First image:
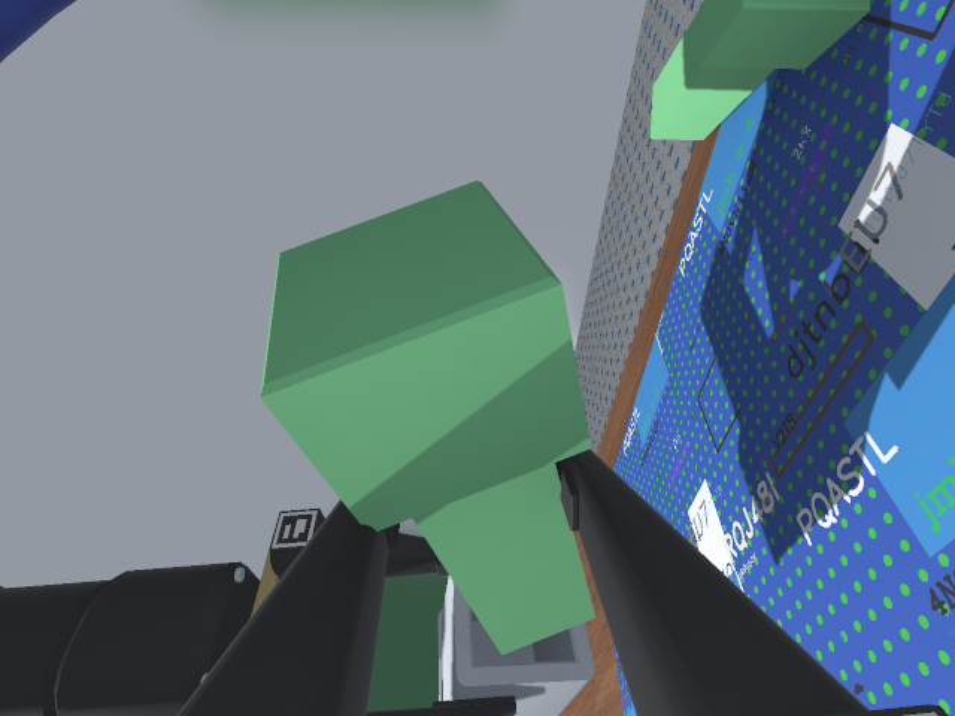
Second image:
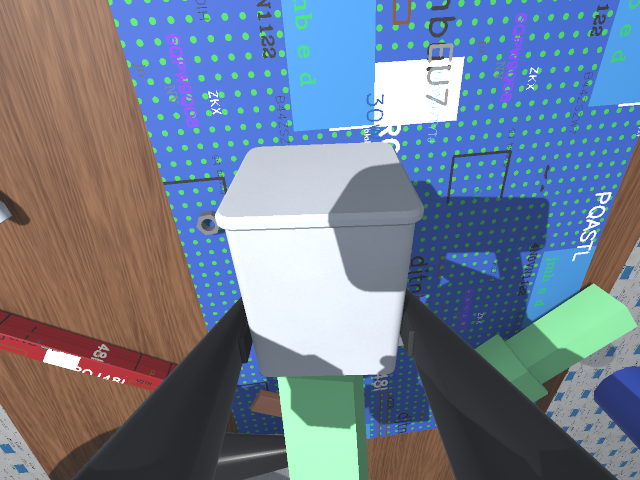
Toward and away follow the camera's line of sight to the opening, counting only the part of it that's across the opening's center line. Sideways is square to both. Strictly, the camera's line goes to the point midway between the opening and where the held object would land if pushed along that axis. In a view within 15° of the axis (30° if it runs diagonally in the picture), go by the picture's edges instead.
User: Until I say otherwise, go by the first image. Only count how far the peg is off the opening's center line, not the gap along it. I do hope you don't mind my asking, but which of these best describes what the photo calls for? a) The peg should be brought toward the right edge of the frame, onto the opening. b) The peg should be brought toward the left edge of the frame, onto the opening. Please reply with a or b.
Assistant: b
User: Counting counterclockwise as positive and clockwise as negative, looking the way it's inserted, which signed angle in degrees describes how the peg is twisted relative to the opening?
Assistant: 10.8°
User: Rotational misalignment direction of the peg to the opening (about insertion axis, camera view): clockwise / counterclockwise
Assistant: counterclockwise
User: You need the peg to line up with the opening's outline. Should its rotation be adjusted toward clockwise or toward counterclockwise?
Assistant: It should be adjusted toward clockwise.
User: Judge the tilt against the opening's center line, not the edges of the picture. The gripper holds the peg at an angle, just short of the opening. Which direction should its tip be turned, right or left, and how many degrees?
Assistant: Left, 19.4 degrees
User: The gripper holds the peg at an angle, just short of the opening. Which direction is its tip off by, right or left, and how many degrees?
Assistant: Right, 19.4 degrees
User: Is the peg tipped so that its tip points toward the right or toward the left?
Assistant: Its tip points toward the right.
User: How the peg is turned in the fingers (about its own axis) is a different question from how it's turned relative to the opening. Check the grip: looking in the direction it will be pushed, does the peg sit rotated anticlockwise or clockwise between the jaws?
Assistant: It sits rotated anticlockwise between the jaws.
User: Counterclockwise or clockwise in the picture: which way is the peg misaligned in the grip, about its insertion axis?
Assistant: counterclockwise
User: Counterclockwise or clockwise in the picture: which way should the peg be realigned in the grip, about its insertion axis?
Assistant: clockwise
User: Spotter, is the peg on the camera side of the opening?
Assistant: Yes
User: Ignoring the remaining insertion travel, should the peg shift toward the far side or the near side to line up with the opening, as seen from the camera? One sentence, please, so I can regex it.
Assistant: It should shift toward the far side.
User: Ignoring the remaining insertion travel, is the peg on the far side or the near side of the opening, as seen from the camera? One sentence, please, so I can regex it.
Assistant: It is on the near side.
